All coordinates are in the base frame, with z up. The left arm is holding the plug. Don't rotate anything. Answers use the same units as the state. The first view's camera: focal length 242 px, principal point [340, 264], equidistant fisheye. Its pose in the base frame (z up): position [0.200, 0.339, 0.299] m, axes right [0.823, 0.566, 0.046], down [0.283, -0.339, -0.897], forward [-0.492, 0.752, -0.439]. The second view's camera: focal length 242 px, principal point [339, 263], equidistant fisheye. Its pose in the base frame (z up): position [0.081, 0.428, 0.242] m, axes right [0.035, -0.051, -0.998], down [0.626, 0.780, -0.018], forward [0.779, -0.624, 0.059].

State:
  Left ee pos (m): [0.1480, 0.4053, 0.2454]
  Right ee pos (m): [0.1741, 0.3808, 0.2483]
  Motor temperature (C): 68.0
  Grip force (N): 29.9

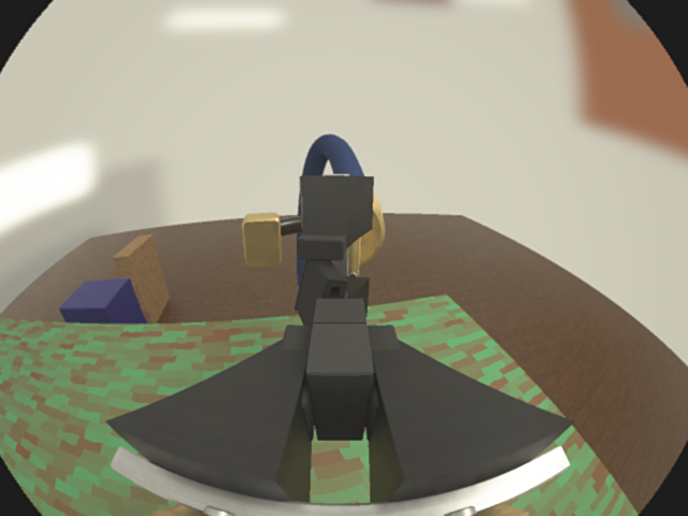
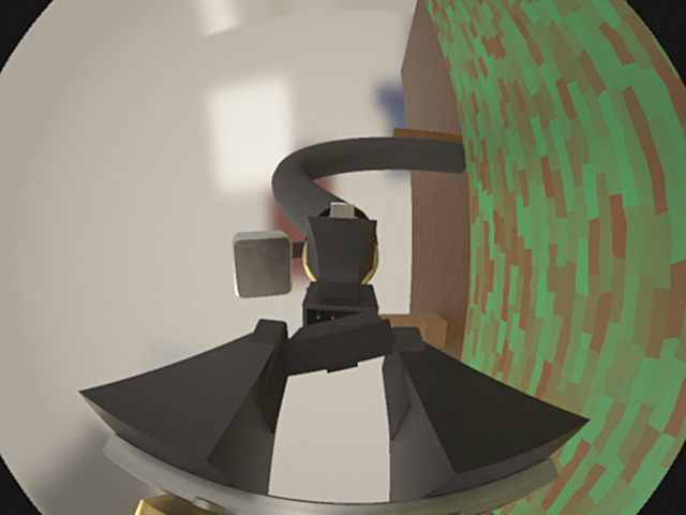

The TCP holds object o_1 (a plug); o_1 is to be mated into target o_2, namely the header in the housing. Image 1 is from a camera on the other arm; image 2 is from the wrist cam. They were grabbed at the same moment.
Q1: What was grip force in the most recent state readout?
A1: 29.9 N
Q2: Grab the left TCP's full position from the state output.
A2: [0.1480, 0.4053, 0.2454]
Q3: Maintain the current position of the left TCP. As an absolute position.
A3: [0.1480, 0.4053, 0.2454]
